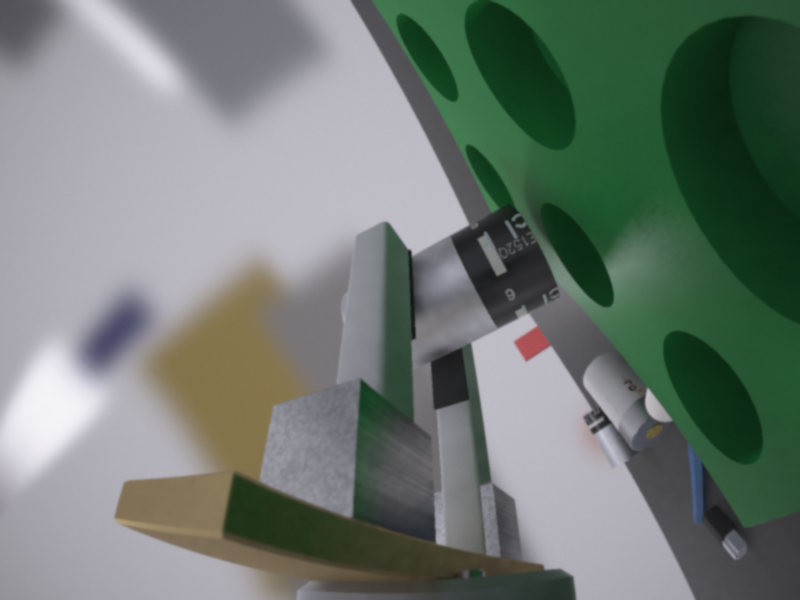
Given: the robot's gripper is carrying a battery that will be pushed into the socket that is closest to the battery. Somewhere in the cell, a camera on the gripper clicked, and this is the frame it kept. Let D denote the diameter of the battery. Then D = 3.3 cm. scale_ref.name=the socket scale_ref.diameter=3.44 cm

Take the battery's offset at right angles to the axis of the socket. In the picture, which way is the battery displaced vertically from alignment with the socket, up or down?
Up
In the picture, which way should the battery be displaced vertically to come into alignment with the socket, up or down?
Down
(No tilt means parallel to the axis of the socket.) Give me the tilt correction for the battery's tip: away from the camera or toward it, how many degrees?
Away from the camera, 6°
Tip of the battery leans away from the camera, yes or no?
No
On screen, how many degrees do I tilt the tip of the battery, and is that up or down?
6°, up
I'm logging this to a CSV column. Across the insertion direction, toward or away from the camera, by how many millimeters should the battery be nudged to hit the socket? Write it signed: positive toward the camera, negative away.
12
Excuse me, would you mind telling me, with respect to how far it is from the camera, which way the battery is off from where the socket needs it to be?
Too far from the camera
